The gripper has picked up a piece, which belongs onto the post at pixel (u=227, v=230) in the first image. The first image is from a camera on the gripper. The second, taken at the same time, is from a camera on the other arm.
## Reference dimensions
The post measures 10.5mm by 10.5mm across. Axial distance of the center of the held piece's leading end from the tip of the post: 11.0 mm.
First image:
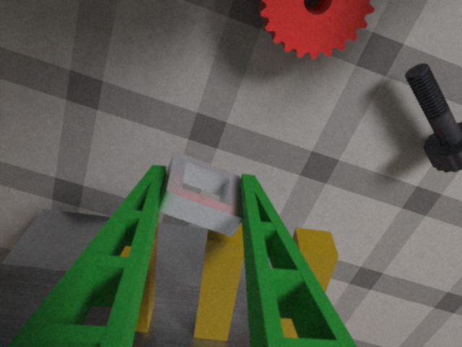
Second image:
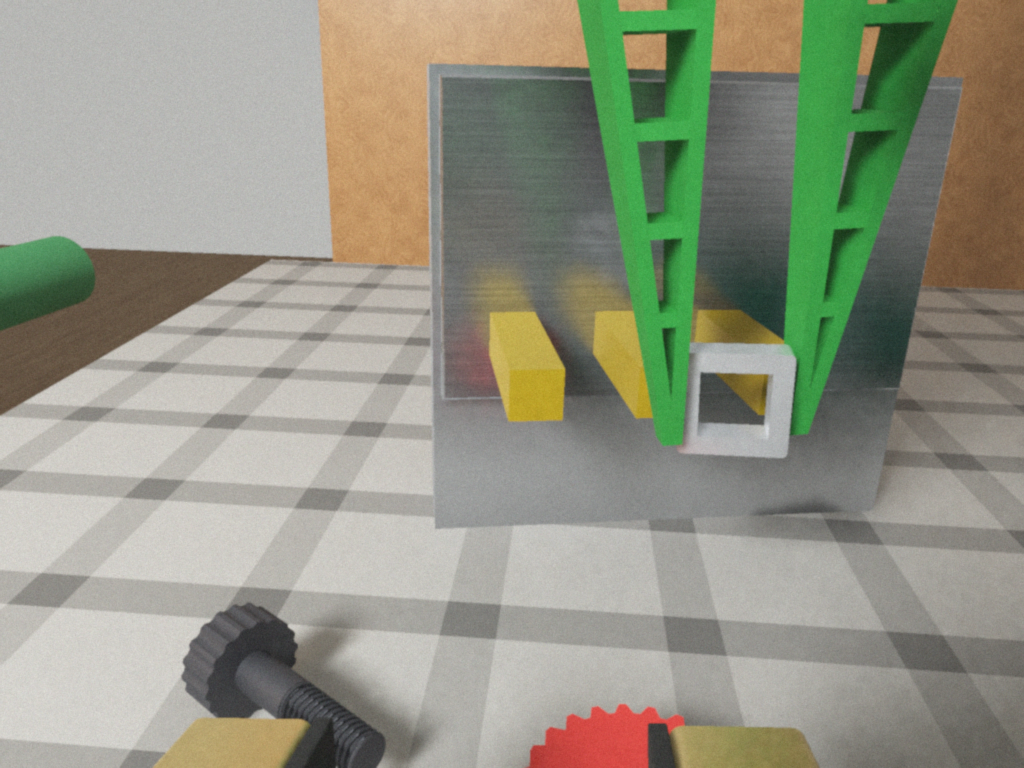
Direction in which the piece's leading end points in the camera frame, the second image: [0.19, -0.35, 0.92]
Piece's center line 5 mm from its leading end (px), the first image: (205,186)
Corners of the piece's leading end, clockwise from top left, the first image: (166,169), (230,193), (233,238), (156,212)
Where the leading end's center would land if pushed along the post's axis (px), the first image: (193,235)
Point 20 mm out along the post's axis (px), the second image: (699,435)
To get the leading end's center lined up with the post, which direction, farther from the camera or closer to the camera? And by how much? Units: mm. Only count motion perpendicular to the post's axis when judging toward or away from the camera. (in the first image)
Farther, 4 mm
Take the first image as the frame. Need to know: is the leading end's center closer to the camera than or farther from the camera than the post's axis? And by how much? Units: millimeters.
Closer, 4 mm
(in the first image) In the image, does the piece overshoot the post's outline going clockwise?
No.
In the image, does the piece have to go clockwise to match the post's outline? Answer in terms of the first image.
Yes.
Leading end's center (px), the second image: (732,393)
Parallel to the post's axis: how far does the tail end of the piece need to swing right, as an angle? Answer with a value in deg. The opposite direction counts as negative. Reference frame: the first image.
-17
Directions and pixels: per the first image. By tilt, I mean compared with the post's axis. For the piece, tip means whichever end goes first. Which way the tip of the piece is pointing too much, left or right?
It points too much to the left.
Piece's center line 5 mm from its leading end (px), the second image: (733,403)
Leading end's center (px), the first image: (197,201)
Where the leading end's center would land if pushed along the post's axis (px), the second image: (710,372)
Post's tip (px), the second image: (664,392)
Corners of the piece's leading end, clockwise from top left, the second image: (680,341), (791,344), (782,443), (676,438)
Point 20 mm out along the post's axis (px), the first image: (237,167)
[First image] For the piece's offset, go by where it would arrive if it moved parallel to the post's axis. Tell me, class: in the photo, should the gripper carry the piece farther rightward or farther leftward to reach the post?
It should carry it farther rightward.
